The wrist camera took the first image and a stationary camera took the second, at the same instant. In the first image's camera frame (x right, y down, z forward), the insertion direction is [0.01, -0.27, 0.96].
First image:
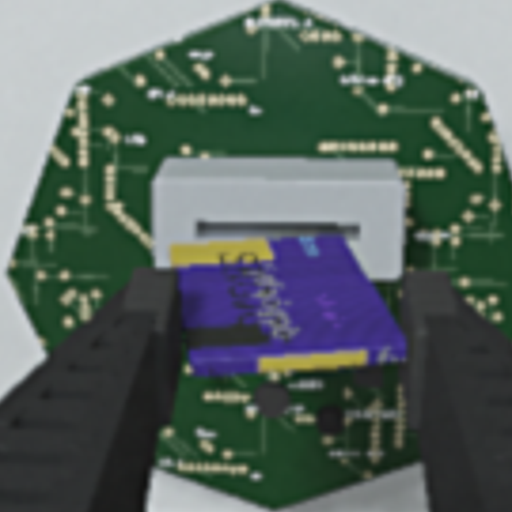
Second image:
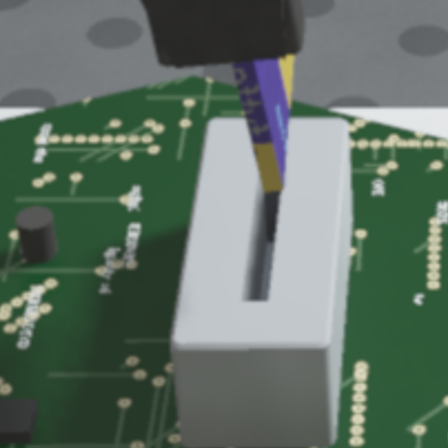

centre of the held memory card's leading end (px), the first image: [256, 245]
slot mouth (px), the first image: [278, 230]
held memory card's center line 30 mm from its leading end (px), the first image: [298, 353]
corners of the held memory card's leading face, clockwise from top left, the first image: [168, 243], [342, 234], [342, 248], [168, 257]
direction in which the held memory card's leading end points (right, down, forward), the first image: [-0.18, -0.35, 0.92]
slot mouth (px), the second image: [264, 223]
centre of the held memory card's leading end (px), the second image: [280, 102]
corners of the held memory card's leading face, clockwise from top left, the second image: [276, 20], [296, 19], [284, 191], [263, 193]
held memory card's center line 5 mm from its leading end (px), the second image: [272, 69]
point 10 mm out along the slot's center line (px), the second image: [259, 147]
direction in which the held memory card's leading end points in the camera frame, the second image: [0.07, 0.70, 0.71]
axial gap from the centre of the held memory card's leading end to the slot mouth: 13.6 mm
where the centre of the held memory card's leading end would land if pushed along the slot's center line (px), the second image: [286, 207]
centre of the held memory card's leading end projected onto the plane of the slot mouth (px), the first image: [260, 217]

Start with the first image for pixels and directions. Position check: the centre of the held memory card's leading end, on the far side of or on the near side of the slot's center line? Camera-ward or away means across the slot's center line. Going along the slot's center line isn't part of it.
near side

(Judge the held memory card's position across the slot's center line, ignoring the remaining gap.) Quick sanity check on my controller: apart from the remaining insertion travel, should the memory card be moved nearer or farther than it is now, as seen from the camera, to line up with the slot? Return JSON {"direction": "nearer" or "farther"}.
{"direction": "farther"}

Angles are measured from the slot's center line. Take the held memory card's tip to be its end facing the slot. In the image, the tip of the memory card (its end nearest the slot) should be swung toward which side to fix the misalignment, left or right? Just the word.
right

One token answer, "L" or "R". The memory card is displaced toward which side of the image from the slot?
L

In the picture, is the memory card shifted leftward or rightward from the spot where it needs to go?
It's shifted leftward.

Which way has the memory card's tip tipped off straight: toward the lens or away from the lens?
Toward the lens, by 4°.

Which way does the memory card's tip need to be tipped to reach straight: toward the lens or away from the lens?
Away from the lens, by 4°.
